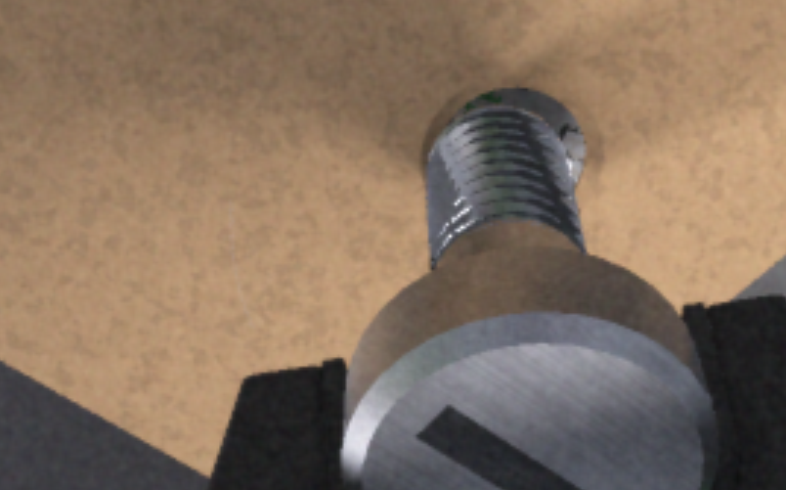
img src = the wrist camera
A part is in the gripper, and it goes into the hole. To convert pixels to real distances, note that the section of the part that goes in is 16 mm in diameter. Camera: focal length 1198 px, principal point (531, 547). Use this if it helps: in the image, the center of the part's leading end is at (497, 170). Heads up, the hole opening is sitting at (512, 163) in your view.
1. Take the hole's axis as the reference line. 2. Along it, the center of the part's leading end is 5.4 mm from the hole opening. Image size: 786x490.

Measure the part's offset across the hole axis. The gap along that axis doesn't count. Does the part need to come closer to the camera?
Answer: No.
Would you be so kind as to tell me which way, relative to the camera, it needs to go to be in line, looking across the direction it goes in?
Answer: Away from the camera
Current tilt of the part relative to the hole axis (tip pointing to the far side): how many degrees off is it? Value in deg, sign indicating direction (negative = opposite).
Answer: 1
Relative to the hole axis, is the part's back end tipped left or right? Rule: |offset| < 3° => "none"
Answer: none
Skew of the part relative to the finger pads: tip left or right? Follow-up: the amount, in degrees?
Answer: Right, 1°
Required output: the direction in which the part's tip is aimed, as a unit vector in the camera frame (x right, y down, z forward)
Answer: [-0.08, -0.71, 0.70]
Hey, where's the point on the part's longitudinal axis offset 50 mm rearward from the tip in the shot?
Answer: (532, 474)
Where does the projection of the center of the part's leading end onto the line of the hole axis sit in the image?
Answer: (516, 187)
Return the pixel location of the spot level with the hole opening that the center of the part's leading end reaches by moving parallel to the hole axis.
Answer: (493, 146)
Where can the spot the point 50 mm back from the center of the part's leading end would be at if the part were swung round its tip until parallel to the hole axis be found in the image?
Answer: (547, 477)
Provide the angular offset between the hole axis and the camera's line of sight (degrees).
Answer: 28°
